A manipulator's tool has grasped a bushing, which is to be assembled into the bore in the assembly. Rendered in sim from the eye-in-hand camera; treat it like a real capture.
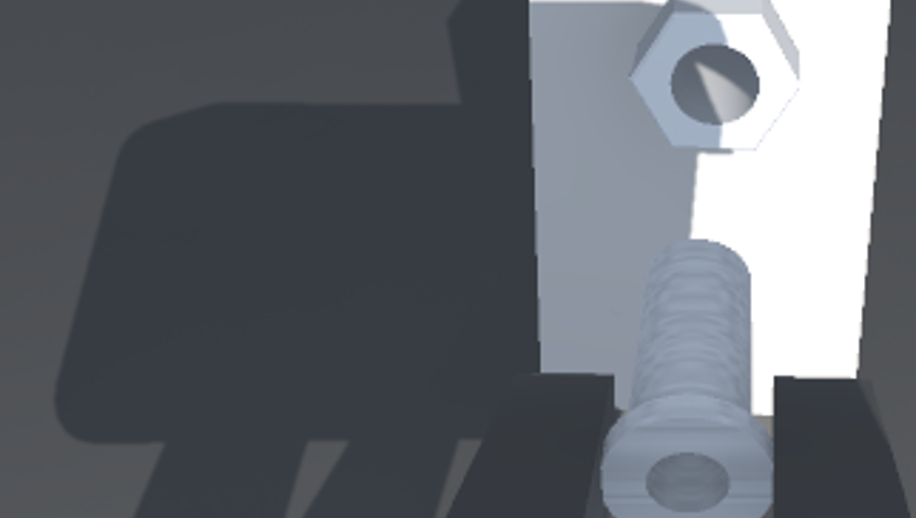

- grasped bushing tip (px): (697, 281)
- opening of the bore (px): (715, 85)
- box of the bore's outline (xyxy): [670, 44, 759, 124]
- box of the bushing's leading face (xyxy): [644, 239, 750, 322]
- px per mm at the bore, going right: 9.8
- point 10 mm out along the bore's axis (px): (710, 130)
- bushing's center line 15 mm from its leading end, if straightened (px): (685, 407)
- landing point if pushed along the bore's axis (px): (712, 123)

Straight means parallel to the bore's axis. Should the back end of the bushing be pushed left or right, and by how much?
Left, 2°

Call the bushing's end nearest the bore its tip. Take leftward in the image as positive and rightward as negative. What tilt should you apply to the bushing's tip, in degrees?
-2°

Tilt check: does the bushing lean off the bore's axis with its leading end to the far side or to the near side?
near side

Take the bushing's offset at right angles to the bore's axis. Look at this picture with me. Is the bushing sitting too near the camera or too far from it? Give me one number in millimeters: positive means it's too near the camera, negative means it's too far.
-4.4 mm

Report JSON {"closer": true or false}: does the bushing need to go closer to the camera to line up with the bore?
{"closer": true}
